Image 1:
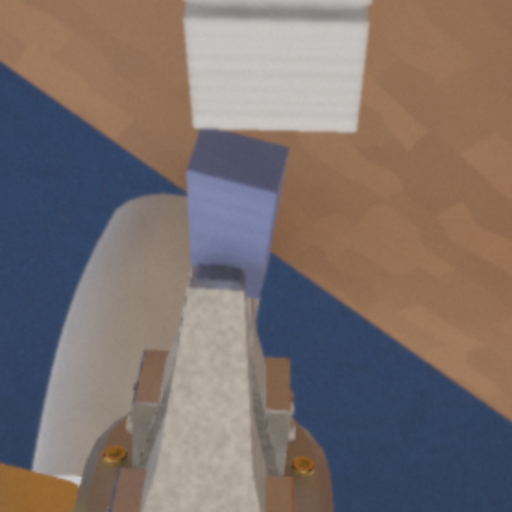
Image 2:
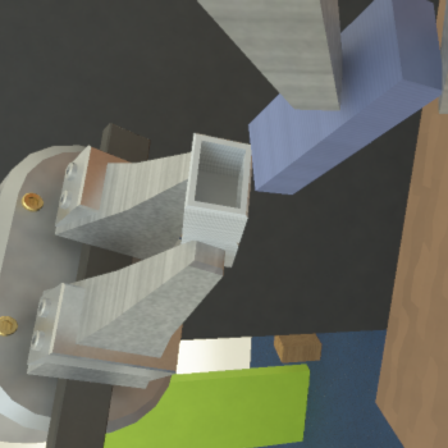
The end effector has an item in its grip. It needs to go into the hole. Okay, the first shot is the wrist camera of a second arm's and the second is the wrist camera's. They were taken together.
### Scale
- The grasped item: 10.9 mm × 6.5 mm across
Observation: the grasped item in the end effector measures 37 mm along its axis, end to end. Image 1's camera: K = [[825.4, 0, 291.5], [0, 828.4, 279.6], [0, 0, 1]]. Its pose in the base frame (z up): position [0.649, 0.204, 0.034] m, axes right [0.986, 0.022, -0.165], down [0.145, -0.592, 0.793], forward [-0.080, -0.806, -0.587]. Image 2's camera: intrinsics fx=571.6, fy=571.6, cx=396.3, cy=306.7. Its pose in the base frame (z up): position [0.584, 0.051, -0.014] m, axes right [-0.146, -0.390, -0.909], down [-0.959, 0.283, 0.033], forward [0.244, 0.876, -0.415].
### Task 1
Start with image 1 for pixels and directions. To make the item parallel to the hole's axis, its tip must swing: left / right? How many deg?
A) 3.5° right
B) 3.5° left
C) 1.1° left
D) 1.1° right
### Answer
B

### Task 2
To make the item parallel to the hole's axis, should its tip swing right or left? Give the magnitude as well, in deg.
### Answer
3.5° left

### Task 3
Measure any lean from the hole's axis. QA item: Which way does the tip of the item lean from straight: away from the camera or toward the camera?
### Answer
The tip leans 16.8° toward the camera.

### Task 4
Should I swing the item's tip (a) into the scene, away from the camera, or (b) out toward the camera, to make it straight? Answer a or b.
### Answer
a

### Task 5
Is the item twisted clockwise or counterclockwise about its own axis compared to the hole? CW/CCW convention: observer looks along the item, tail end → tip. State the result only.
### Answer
Counterclockwise

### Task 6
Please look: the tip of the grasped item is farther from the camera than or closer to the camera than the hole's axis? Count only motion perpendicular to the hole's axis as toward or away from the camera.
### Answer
Farther

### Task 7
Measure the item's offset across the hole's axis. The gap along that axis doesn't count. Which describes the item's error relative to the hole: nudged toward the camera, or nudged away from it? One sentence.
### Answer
It's nudged away from the camera.

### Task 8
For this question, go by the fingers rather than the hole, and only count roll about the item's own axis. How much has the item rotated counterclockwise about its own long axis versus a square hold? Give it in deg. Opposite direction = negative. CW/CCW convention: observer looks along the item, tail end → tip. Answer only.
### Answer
10.9

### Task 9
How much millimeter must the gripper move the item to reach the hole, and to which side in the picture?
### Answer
4 mm to the right

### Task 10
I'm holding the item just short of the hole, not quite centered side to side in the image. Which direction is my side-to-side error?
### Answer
Leftward.

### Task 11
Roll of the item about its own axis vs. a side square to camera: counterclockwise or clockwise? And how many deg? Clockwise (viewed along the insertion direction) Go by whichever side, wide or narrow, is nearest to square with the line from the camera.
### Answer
11.1° counterclockwise

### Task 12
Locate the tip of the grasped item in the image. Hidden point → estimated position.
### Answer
(238, 158)

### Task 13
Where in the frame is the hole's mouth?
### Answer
(276, 94)

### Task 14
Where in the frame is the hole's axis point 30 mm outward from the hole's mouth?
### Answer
(273, 280)

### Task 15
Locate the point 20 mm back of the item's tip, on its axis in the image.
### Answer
(233, 228)

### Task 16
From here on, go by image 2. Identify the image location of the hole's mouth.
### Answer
(220, 174)

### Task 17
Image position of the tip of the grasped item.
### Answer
(270, 160)

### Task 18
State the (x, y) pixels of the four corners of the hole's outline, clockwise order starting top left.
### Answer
(201, 140), (245, 149), (240, 208), (194, 200)

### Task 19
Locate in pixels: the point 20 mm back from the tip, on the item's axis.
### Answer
(337, 106)

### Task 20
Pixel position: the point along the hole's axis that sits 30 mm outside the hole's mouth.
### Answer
(241, 67)

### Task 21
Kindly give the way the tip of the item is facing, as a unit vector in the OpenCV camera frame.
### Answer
[-0.62, 0.17, 0.77]

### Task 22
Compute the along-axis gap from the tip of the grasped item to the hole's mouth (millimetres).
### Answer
15

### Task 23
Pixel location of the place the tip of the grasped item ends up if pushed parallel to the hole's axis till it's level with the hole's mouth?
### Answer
(256, 202)

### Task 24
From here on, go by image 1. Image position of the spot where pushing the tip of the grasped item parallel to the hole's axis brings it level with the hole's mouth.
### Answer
(235, 51)
